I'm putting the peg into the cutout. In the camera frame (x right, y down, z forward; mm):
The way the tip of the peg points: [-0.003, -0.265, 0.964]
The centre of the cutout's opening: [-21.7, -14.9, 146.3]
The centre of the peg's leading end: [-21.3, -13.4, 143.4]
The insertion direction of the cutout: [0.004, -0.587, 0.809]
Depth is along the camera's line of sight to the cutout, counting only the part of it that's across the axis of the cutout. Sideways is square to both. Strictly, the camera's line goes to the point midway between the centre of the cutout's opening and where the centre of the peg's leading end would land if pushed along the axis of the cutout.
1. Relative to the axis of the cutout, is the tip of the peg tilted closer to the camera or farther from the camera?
Farther
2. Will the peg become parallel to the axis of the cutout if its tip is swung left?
Yes
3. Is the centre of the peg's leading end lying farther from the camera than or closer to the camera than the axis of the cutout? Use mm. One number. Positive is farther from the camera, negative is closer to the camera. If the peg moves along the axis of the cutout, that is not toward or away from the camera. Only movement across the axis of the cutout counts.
-1
